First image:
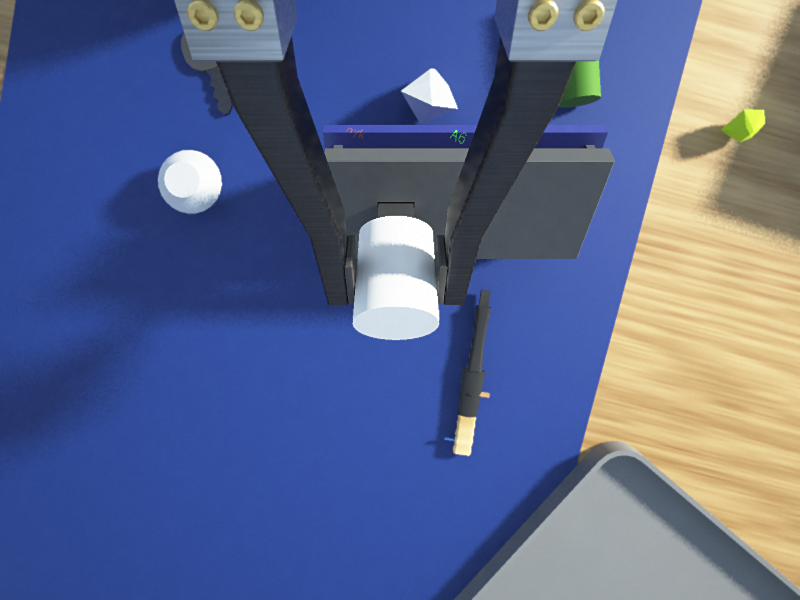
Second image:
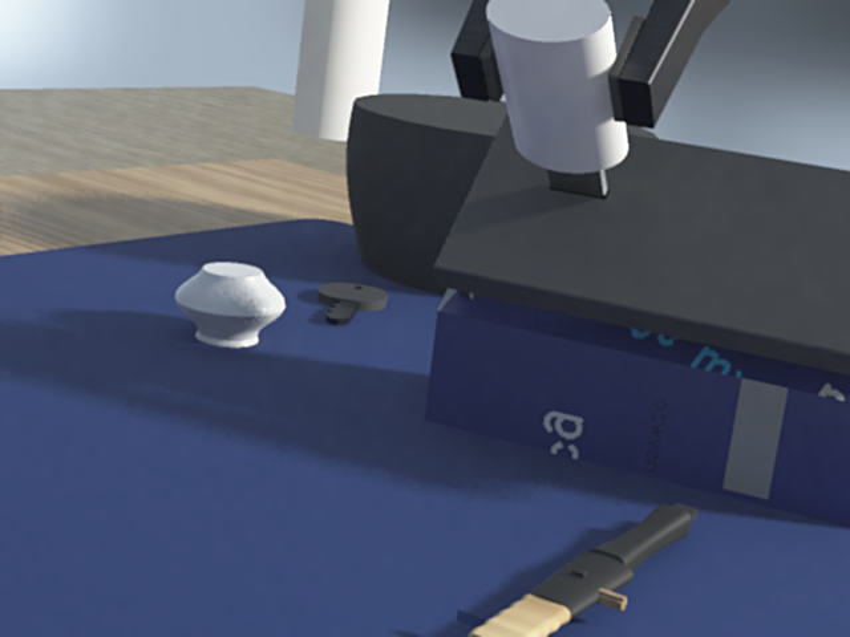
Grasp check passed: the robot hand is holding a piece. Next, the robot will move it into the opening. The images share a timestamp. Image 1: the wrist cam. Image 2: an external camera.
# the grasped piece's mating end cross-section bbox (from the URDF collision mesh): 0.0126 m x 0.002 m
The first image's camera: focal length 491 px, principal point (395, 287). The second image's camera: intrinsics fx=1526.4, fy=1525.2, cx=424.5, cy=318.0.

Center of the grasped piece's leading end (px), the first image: (395, 205)
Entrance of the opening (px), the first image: (395, 205)
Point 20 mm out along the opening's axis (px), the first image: (395, 243)
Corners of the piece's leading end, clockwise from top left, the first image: (379, 203), (412, 203), (412, 207), (379, 207)
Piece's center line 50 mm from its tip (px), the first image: (395, 314)
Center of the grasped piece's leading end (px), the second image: (578, 189)
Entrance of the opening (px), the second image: (578, 190)
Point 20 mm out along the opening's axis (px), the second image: (568, 129)
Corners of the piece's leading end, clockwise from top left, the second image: (554, 181), (605, 191), (603, 197), (552, 188)
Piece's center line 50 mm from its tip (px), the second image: (549, 25)
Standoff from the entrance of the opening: 0.1 mm
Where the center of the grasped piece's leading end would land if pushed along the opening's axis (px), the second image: (578, 190)
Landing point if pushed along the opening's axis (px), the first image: (395, 205)
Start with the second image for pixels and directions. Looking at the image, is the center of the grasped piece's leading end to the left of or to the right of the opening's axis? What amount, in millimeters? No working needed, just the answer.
0.0 mm
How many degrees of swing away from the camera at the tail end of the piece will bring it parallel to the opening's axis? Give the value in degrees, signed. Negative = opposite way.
0
